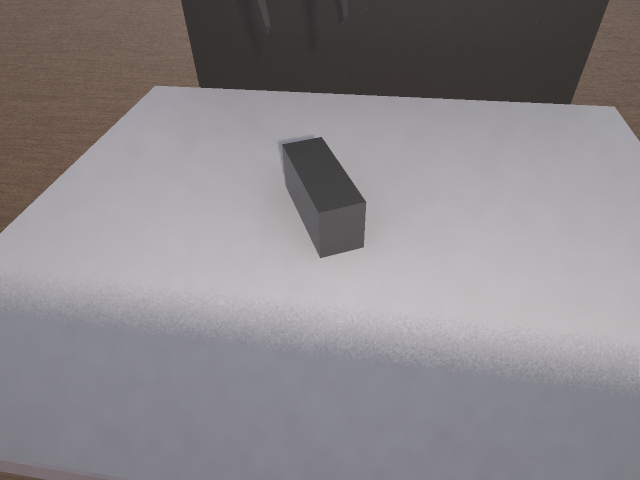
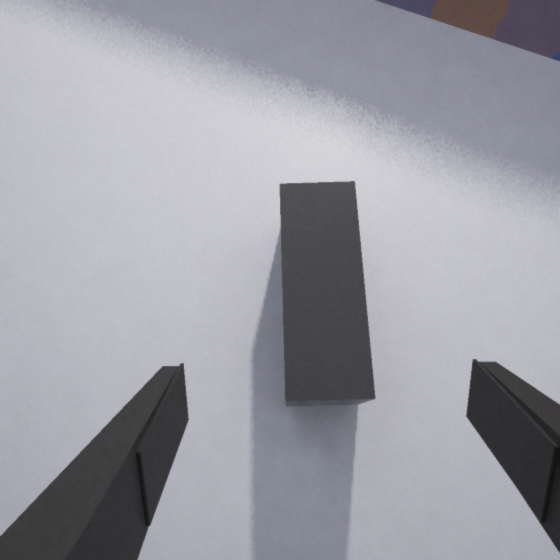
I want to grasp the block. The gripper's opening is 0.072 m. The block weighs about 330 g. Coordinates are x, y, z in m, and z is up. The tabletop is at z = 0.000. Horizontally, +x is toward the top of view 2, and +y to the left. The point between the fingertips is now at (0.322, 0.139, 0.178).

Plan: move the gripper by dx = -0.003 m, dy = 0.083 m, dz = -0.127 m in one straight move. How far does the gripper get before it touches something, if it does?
All the way

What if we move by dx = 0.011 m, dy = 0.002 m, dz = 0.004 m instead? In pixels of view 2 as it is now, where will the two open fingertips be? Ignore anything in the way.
(177, 348) and (460, 344)

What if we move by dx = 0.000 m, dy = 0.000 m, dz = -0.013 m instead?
(197, 395) and (450, 392)

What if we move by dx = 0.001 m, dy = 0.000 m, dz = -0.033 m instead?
(209, 397) and (427, 394)

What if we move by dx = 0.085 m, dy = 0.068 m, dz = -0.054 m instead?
(73, 204) and (236, 201)

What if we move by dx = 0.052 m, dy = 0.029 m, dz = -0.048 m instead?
(151, 269) and (329, 266)

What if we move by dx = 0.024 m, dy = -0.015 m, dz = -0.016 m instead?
(251, 316) and (485, 312)

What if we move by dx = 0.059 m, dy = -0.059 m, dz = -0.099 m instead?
(350, 289) and (490, 286)

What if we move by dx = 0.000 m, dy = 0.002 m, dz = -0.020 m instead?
(193, 397) and (433, 393)
